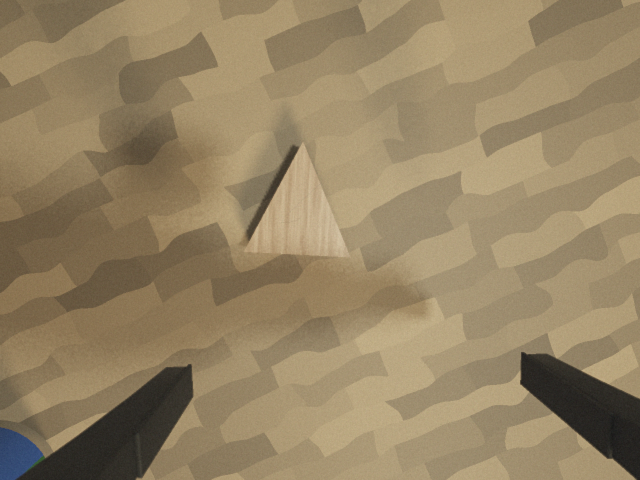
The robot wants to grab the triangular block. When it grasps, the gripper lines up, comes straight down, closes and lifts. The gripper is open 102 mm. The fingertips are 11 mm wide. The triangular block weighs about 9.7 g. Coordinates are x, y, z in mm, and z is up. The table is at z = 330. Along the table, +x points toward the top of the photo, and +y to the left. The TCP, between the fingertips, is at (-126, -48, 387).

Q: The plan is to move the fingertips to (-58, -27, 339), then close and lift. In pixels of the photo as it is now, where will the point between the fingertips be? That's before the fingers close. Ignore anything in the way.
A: (294, 168)

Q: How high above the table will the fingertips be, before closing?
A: 9 mm

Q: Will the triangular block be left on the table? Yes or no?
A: No

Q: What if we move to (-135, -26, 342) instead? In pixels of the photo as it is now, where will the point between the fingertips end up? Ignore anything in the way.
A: (293, 348)

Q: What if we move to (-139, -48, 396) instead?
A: (359, 432)

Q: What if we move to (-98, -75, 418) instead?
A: (496, 316)

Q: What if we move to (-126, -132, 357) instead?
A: (556, 337)

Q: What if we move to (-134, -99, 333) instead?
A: (452, 337)

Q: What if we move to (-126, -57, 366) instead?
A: (373, 347)
